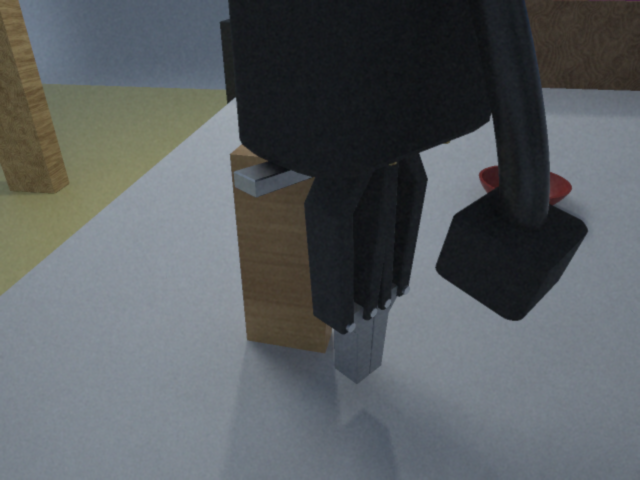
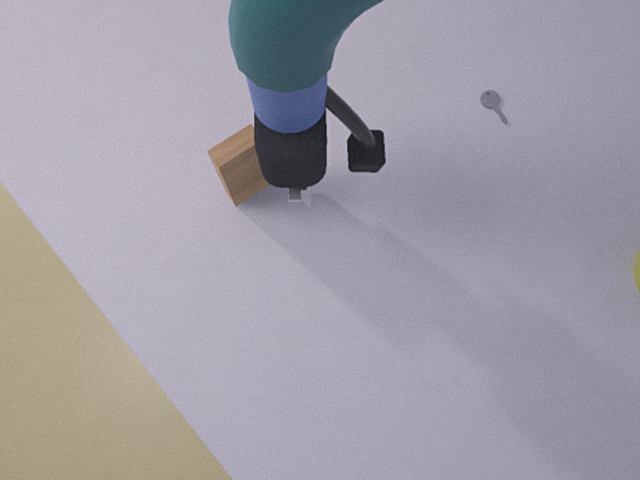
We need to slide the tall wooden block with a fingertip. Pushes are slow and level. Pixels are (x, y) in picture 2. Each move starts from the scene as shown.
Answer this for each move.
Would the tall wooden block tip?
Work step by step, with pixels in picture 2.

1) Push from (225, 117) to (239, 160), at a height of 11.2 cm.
Center of mass: (242, 168)
The push is 11.2 cm up, and the edge of the base is 1.1 cm past the center of mass.
Tipping takes table friction over about 0.1, and most tables have more.
Answer: Yes

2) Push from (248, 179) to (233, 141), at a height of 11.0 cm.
Center of mass: (242, 168)
The push is 11.0 cm up, and the edge of the base is 1.0 cm past the center of mass.
Tipping takes table friction over about 0.1, and most tables have more.
Answer: Yes
